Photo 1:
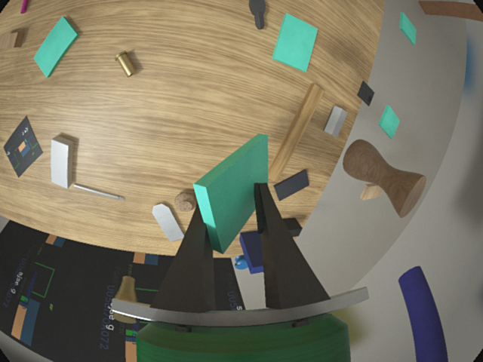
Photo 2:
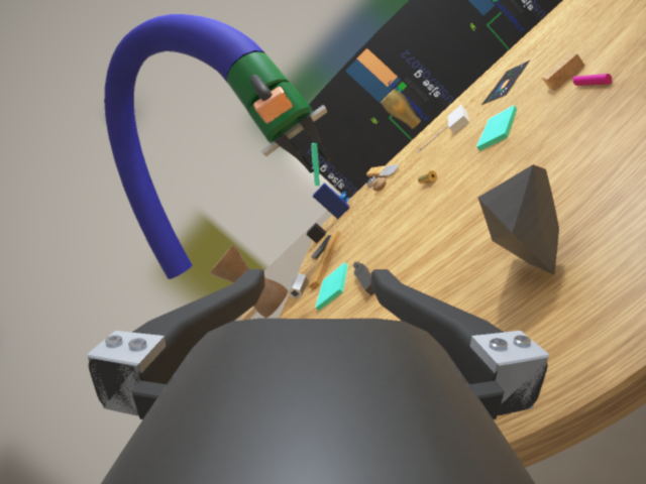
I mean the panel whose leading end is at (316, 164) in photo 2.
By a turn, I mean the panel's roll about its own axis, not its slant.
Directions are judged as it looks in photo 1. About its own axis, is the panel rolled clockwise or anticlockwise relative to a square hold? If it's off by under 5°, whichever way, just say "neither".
Clockwise
